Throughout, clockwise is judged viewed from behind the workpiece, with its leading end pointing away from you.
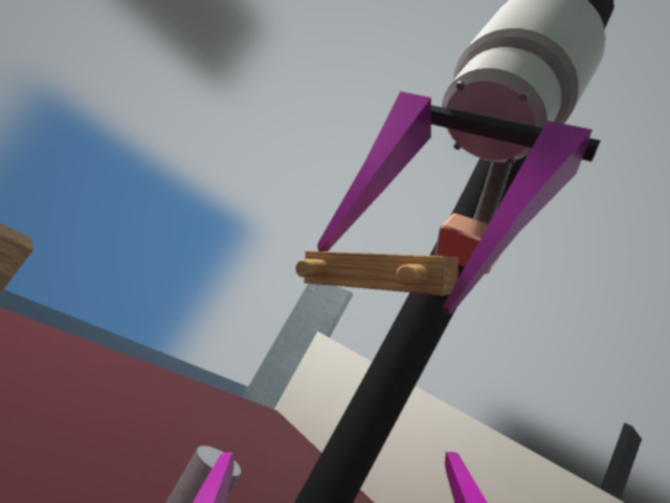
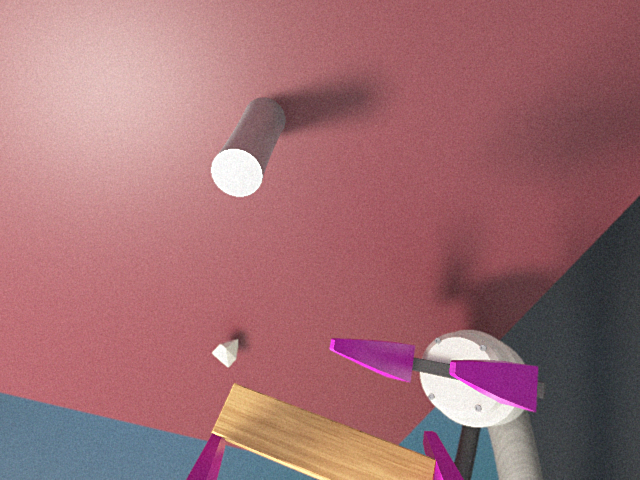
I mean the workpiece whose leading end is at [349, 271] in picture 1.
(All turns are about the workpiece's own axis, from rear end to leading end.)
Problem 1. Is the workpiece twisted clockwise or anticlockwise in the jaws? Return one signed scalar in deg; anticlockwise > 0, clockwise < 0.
-20
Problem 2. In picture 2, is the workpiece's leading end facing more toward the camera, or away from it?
Away
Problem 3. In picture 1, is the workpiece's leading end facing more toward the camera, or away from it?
Toward
